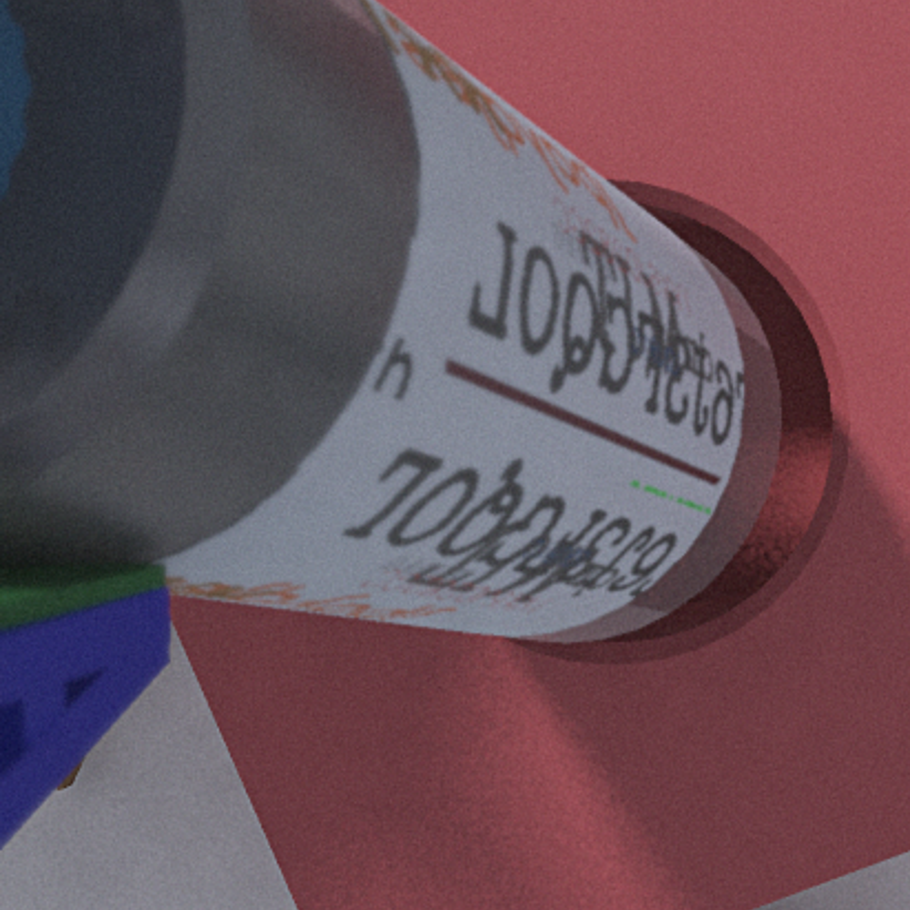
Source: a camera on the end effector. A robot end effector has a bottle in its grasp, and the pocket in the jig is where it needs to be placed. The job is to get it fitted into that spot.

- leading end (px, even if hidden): (585,432)
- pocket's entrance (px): (606,425)
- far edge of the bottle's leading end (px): (411,469)
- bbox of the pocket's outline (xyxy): [383, 199, 829, 645]
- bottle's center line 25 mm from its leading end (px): (450,376)
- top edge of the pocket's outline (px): (561,202)
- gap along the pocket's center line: 9.0 mm
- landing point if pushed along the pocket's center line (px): (611,428)
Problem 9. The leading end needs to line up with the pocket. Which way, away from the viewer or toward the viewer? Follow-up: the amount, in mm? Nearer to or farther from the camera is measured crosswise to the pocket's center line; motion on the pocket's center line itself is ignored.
0.4 mm away
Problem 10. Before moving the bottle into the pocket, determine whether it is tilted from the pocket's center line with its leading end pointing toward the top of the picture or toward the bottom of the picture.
down
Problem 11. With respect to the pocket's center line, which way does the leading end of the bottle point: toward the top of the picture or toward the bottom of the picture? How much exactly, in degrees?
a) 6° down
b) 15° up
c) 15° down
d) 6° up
c
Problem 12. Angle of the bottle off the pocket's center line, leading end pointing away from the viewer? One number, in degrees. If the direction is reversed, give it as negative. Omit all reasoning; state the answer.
-7
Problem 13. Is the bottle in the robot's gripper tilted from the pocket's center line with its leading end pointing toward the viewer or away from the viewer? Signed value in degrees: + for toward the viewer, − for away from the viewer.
7
